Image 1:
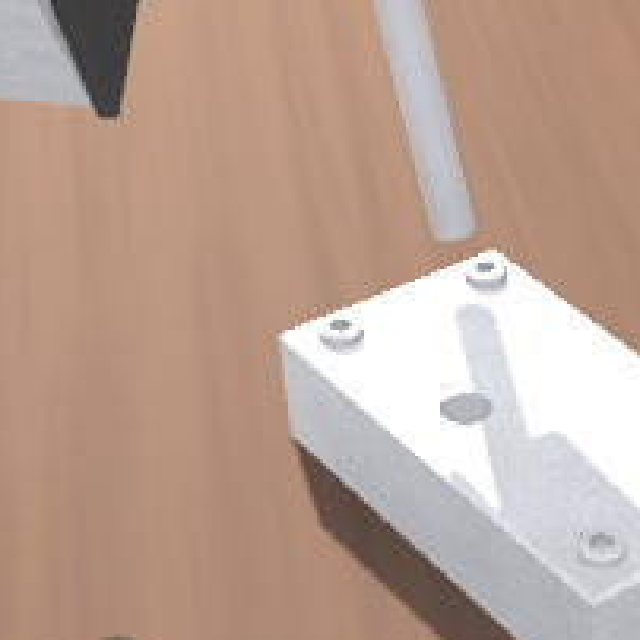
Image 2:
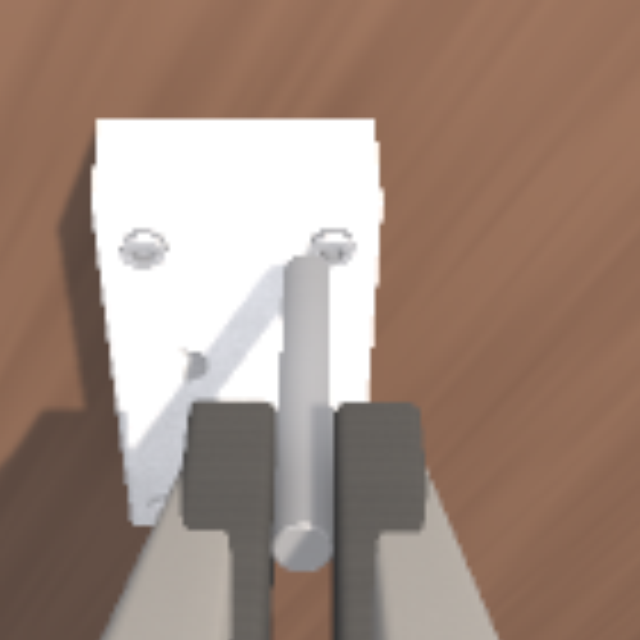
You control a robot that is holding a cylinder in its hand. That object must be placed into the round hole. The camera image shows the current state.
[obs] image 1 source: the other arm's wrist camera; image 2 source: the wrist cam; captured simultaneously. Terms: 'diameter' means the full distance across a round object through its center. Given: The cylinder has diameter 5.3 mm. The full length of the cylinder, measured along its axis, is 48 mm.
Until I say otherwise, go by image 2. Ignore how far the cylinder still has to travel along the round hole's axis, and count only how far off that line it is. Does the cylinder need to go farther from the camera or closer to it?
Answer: Farther from the camera, by 22.8 mm.

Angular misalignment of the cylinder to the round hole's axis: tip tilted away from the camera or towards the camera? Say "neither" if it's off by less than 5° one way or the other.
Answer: Away
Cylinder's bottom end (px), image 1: (454, 234)
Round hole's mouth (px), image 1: (466, 408)
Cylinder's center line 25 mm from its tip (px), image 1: (404, 28)
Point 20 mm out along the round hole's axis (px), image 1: (459, 257)
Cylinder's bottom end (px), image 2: (307, 273)
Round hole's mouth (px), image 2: (183, 365)
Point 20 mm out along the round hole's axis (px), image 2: (180, 493)
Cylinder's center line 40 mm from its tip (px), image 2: (303, 490)
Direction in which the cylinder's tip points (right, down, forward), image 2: [-0.02, -0.56, 0.82]
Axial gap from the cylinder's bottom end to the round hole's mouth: 6.6 mm
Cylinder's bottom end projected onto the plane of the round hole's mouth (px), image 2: (305, 232)
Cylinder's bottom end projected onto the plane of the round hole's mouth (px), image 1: (457, 280)

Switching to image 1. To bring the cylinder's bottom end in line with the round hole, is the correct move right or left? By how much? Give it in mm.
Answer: Right, 0.4 mm
